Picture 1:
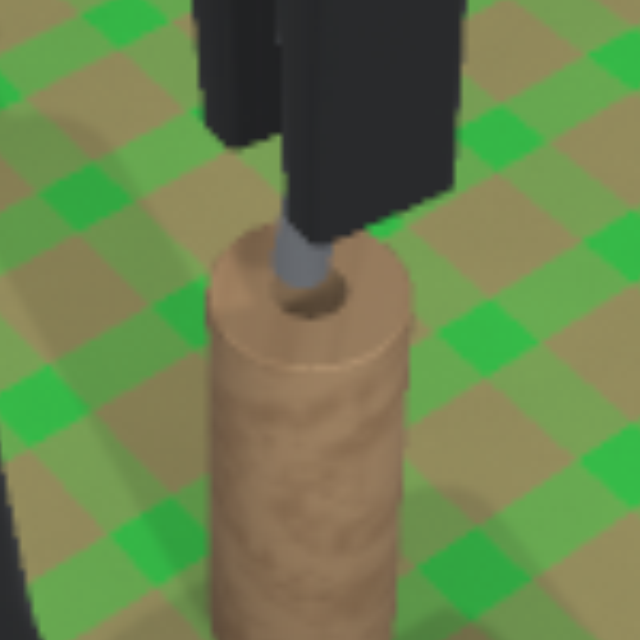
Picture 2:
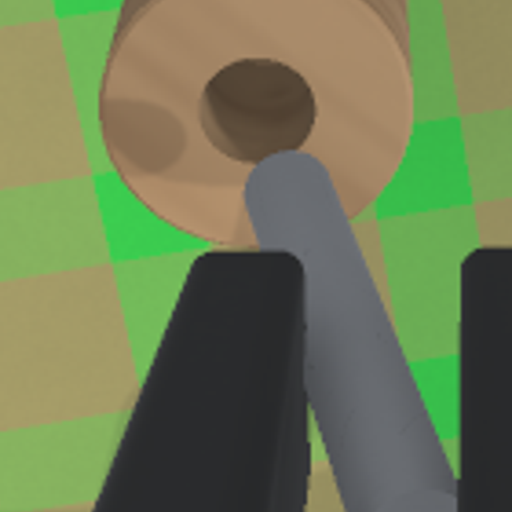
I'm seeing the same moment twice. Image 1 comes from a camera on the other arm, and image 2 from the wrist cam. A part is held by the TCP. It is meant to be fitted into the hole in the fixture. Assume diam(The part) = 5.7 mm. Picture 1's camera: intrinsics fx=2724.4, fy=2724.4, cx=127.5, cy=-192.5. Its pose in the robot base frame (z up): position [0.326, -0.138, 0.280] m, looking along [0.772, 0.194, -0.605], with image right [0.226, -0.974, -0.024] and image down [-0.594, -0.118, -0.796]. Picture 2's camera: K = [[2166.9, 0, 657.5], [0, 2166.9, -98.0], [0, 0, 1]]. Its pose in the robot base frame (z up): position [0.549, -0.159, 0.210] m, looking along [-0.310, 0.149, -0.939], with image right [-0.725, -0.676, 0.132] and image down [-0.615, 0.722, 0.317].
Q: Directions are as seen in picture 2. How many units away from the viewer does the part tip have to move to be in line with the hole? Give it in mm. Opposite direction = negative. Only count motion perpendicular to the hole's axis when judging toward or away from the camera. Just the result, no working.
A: -2.3
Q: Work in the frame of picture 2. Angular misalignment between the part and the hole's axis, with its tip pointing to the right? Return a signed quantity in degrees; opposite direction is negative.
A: -11
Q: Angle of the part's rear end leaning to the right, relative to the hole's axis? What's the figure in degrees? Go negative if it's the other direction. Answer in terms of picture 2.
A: 11
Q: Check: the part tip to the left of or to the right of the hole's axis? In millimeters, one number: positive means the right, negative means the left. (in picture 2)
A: 2.4
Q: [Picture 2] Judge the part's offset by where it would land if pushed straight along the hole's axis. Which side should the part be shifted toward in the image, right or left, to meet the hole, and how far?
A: Left, 2.4 mm
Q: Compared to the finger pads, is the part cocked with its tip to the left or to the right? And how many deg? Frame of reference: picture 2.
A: Left, 14°
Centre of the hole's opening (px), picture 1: (309, 290)
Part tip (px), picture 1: (300, 264)
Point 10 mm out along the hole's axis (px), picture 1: (311, 220)
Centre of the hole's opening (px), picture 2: (257, 111)
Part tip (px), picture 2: (287, 190)
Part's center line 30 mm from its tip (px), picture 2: (378, 436)
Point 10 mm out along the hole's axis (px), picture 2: (250, 175)
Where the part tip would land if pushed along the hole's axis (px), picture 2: (290, 144)
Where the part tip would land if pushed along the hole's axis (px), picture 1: (299, 313)
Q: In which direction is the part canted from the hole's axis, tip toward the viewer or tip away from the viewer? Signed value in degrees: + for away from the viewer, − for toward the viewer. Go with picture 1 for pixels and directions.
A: 9
